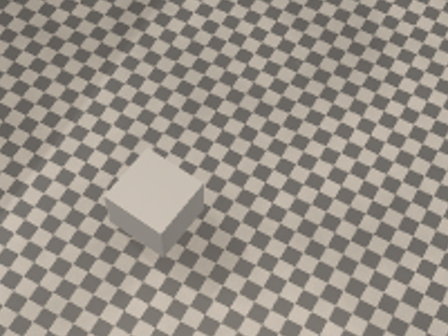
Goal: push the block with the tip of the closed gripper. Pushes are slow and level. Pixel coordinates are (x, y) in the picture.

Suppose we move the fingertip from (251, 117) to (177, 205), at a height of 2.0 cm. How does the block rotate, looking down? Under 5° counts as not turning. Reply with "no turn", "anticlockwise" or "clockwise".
clockwise
